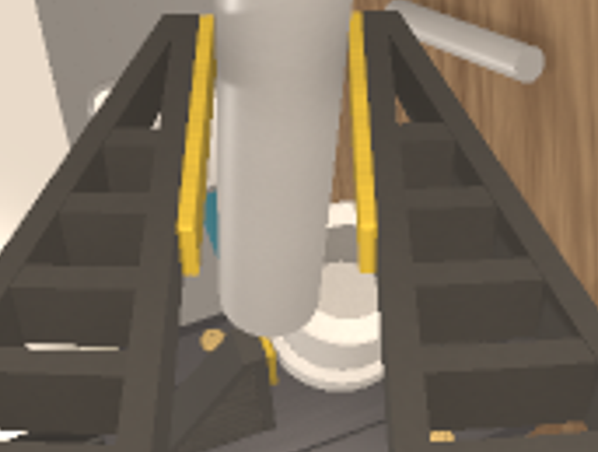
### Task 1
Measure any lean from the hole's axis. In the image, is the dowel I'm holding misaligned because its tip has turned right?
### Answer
No

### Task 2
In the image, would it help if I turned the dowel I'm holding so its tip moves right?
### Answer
Yes

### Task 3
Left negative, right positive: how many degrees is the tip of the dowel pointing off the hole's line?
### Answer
-1.7°

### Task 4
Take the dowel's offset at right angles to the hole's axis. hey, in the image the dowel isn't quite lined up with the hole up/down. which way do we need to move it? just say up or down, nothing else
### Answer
up

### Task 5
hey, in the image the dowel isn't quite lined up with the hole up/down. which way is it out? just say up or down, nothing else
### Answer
down

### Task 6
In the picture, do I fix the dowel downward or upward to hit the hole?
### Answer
Fix it upward in the picture.

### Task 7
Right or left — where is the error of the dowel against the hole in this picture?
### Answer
Left

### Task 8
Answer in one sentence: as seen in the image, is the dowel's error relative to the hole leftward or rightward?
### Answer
Its error is leftward.

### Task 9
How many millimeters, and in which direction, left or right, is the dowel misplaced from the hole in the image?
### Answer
9 mm, left

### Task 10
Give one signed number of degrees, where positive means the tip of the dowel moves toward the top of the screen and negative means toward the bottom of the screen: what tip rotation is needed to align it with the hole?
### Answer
16.1

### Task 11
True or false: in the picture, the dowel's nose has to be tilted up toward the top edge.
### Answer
True
